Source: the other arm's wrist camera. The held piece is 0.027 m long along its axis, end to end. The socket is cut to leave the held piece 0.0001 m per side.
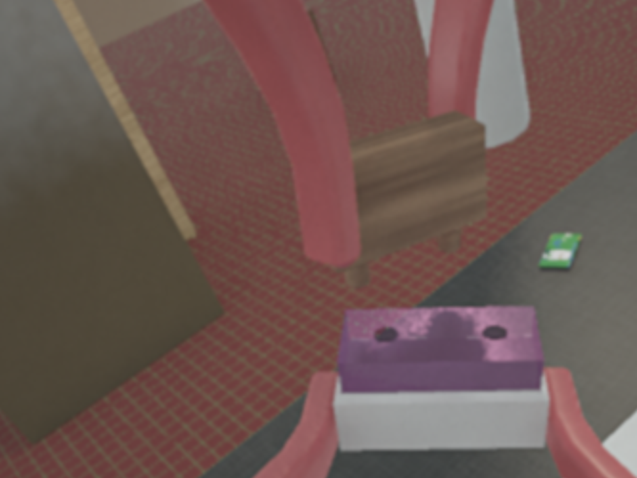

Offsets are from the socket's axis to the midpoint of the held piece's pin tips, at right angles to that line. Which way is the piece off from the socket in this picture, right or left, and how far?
Left, 6.7 mm
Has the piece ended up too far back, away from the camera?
Yes
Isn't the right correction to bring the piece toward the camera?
Yes
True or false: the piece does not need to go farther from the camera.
True
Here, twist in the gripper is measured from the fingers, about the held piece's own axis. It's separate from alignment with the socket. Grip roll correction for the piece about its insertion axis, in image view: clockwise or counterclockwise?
counterclockwise
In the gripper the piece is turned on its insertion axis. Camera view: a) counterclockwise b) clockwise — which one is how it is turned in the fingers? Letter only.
b
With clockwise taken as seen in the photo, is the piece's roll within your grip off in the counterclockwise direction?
No
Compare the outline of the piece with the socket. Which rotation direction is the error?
Counterclockwise
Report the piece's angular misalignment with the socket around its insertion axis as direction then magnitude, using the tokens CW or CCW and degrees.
CCW 33
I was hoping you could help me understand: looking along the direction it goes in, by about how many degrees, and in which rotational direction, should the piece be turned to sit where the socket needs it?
33° clockwise
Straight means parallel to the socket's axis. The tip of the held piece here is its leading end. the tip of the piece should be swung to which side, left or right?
left
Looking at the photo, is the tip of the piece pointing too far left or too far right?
It's pointing too far right.
